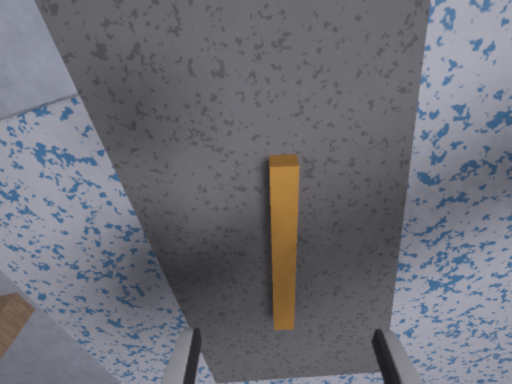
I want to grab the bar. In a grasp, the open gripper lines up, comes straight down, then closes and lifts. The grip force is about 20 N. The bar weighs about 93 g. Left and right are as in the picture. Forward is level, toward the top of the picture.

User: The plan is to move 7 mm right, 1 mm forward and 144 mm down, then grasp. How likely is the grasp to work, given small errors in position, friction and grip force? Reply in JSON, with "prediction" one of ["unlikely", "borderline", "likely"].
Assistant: {"prediction": "borderline"}

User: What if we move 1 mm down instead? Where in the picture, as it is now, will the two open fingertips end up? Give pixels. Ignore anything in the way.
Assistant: [201, 331] and [372, 332]

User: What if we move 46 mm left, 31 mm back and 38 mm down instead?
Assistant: [135, 301] and [256, 301]
